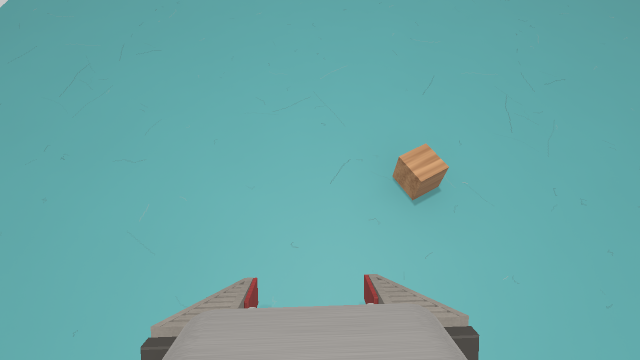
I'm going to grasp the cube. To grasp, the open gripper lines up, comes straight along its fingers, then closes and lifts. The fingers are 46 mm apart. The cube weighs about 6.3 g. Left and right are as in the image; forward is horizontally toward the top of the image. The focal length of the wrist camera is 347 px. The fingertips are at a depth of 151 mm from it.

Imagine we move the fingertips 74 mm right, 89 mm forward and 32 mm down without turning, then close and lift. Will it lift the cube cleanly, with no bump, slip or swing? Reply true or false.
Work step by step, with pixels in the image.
Open fingertips: (391, 168) and (460, 166)
Their height above the table: 9 mm
Way in: clear.
The fingers overlap it by 21 mm from their tips.
Width at the pads: 28 mm
Once gripped, the pads press on it head-on.
Weight: about 6.3 g
Center of mass: (419, 171)
The pads can hold that.
Answer: true

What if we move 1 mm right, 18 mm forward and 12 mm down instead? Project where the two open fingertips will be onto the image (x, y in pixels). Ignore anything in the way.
(266, 261) and (360, 258)

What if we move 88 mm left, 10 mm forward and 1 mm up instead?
(60, 265) and (165, 262)
